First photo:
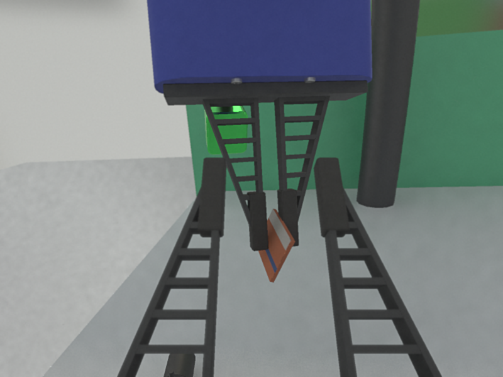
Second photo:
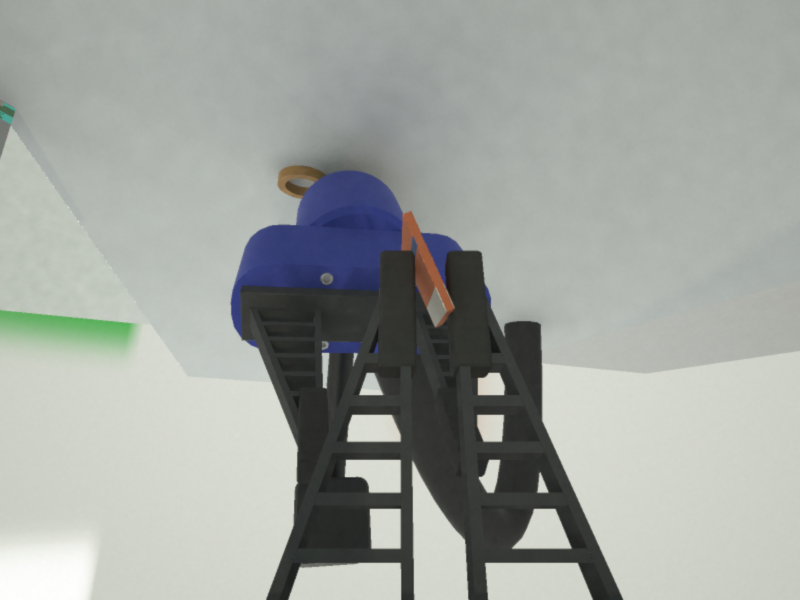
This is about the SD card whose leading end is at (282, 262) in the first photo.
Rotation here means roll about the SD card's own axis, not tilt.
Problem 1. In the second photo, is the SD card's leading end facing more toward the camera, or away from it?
Away
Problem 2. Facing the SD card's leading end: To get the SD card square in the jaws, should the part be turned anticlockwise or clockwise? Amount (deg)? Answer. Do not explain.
Anticlockwise, 23°
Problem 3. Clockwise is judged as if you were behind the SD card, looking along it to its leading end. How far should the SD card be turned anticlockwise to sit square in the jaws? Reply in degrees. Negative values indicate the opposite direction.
-23
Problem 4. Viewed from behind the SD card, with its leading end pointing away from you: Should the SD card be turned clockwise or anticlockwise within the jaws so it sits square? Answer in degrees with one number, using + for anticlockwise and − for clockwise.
-23
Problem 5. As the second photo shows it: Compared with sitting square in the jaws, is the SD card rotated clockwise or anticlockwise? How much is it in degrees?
Anticlockwise, 23°
